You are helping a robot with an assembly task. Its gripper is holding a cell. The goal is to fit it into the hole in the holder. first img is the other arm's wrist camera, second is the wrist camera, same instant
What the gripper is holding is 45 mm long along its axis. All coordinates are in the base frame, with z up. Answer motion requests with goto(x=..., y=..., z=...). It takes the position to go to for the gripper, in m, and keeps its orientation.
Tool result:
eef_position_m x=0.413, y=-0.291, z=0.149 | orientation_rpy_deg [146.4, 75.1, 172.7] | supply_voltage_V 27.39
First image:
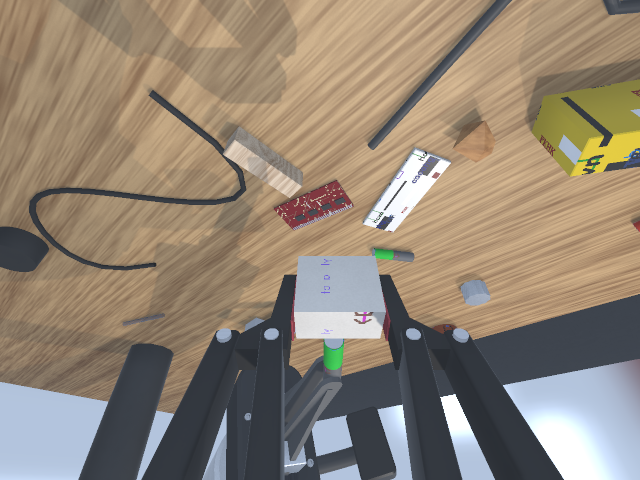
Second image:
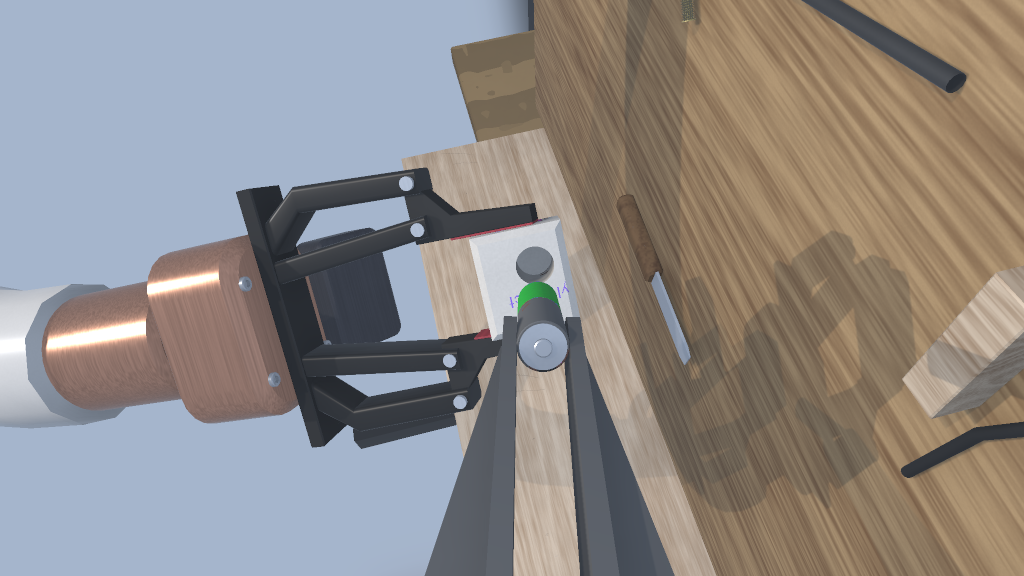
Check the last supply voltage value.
27.39 V
